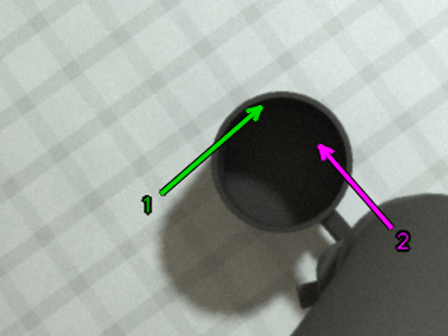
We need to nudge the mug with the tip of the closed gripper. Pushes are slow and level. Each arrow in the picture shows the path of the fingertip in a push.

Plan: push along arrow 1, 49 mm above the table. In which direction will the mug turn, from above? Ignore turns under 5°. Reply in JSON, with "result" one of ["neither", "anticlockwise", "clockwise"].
{"result": "clockwise"}
